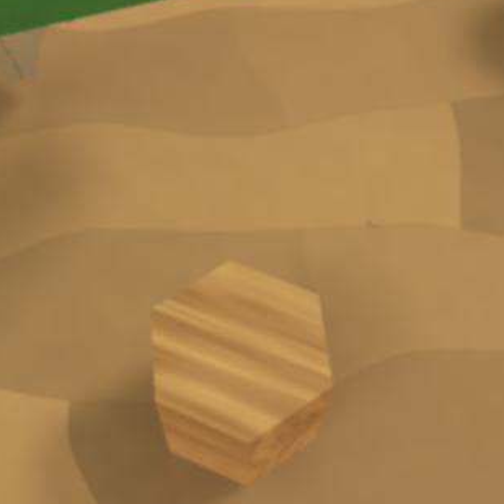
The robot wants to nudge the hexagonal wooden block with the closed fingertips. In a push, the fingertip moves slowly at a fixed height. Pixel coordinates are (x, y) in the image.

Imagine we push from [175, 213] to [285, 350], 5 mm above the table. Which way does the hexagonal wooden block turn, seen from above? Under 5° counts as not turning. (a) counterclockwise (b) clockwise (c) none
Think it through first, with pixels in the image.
In the image, it goes mostly down.
The center of mass is at [239, 378]. Projected to the push's height, it's at [238, 398].
The push's line passes right of the center of mass.
Pushing down, right of the center of mass, turns it clockwise.
Answer: b
